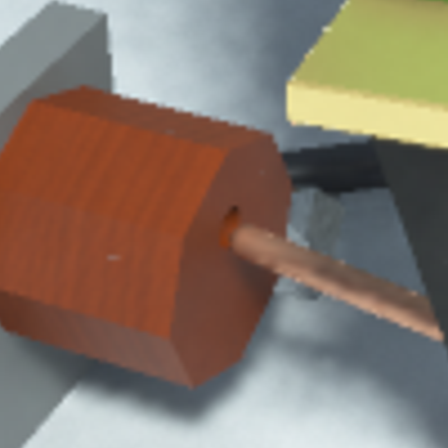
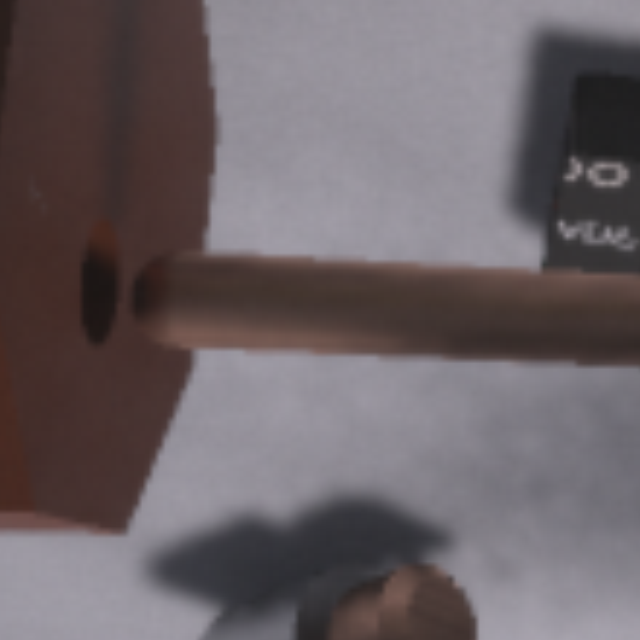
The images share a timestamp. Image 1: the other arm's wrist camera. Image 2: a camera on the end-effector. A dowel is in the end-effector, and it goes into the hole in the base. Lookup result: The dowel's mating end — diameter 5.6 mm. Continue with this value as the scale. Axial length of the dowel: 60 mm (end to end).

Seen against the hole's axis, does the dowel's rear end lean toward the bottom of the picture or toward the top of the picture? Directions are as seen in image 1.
down
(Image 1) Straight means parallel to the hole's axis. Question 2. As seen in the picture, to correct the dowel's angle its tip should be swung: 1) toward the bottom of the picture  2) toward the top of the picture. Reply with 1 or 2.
1
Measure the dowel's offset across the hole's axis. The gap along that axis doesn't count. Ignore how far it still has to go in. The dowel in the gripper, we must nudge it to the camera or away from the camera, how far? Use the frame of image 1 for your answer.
Away from the camera, 1.1 mm.
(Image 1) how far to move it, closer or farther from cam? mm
farther, 1.1 mm
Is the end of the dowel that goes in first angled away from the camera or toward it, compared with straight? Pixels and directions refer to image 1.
away
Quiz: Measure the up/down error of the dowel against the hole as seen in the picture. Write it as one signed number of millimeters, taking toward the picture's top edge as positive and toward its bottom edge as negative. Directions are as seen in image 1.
-1.1 mm
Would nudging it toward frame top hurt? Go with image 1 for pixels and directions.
No
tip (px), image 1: (232, 235)
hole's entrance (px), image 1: (229, 228)
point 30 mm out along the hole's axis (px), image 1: (397, 273)
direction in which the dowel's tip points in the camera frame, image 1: [-0.87, -0.32, 0.38]
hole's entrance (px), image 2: (100, 283)
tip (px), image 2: (131, 296)
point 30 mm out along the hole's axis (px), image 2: (632, 299)
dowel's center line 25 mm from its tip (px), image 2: (569, 317)
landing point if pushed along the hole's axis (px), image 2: (107, 295)
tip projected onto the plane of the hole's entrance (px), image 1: (225, 233)
